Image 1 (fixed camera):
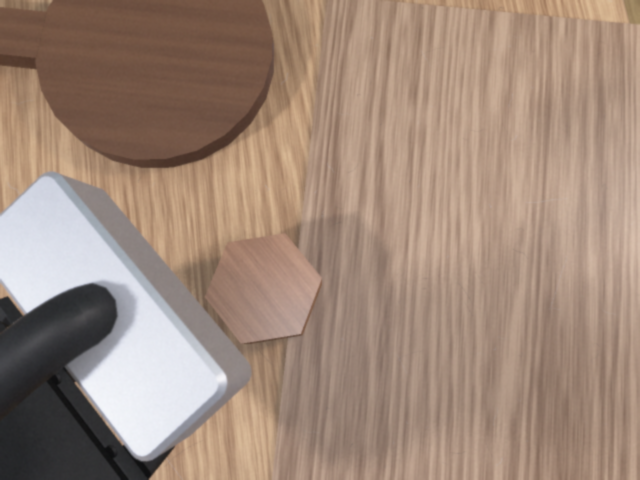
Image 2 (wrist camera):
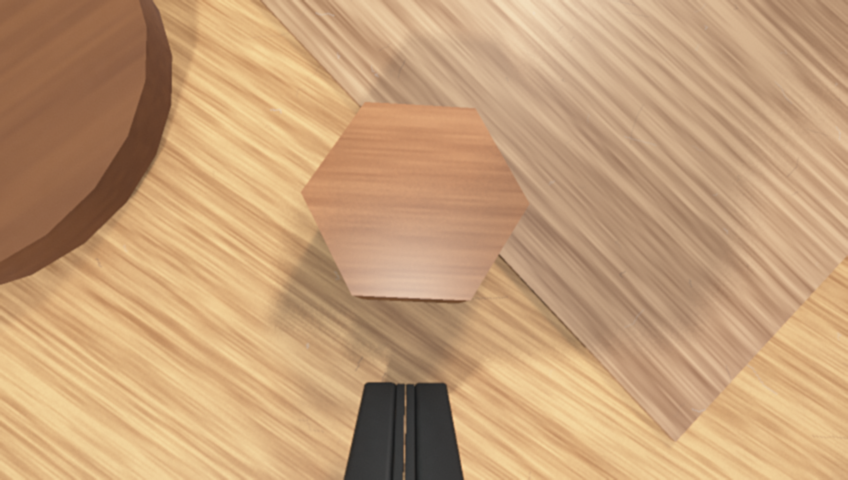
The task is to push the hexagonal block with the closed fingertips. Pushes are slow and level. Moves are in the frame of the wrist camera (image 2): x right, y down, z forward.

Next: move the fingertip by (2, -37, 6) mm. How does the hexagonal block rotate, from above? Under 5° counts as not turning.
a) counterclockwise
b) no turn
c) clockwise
b
